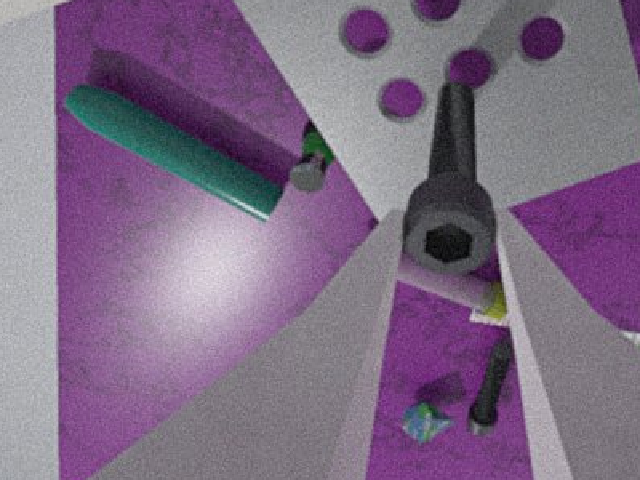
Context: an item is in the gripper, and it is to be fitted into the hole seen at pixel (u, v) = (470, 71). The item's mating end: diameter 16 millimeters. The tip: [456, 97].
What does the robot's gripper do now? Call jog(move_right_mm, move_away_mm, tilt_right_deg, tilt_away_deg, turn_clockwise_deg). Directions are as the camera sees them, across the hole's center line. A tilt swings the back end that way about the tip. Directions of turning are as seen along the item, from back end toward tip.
jog(6.4, -10.5, 2, 0, 0)
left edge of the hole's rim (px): [448, 73]
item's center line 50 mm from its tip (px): [453, 157]
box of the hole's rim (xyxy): [448, 50, 491, 92]
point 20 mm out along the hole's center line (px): [472, 90]
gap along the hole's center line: 0.6 mm
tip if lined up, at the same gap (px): [470, 72]
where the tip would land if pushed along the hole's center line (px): [456, 97]
